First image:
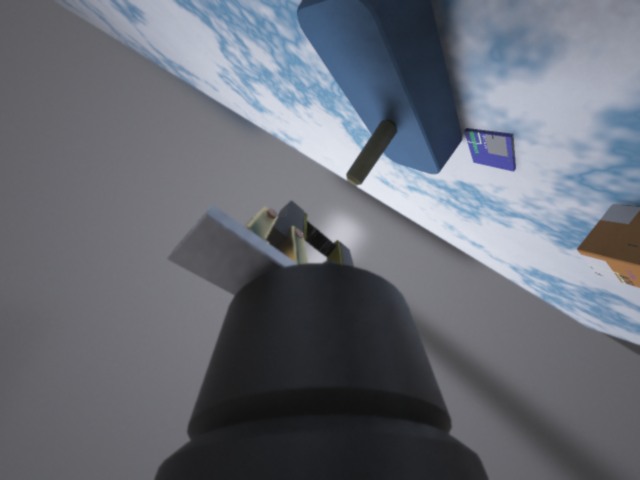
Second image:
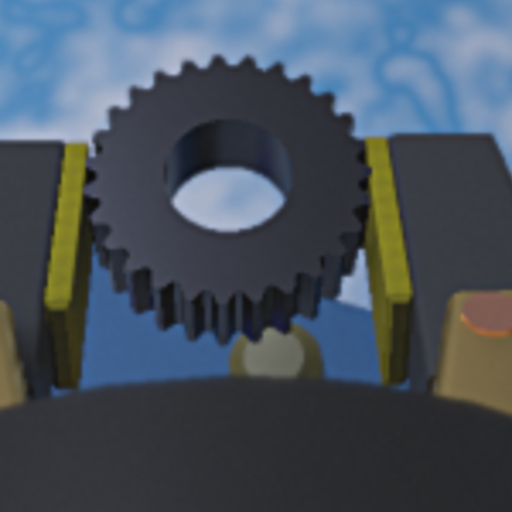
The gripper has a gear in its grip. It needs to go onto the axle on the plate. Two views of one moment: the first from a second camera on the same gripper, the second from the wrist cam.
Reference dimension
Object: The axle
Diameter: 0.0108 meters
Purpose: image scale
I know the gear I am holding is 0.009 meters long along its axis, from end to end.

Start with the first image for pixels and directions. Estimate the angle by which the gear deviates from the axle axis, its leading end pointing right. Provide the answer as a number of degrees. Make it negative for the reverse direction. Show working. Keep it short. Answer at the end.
Leading end at (320, 231)
10 mm back along its center line: (309, 244)
If it were straight, that would be at (310, 246)
The difference has a component of 1.8 px left
At about 1.74 px/mm, that's 1.8 / 1.74 = 1.0 mm
Its rear end leans asin(1.0 / 10) = 6° that way, so its leading end points right
Answer: 6
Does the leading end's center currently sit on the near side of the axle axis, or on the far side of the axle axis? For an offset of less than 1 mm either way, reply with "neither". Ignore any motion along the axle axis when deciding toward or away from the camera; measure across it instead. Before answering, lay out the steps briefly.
The first image: leading end at (320, 231), axle at (351, 182)
The second image: leading end at (228, 220), axle at (273, 356)
Let g be the gap along the axis, d the offset away from the first image's camera, and s the offset to the right in the first image
s ≈ 0.9 mm
In the first image it looks 32.3 mm out along the axis: 0.98 g + 0.18 d = 32.3
In the second image it looks 13.2 mm out along the axis: 0.4 g + 0.89 d - 0.22 s = 13.2
Solving: g = 32.9 mm, d = 0.3 mm
Answer: neither
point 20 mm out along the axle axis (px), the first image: (331, 212)
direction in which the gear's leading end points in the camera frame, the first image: [0.64, -0.76, -0.04]
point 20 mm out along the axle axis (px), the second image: (254, 278)
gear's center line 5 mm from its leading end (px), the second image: (228, 194)
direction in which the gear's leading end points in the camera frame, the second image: [0.00, 0.47, 0.88]
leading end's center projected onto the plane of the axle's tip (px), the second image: (264, 358)
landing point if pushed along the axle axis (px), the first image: (353, 183)
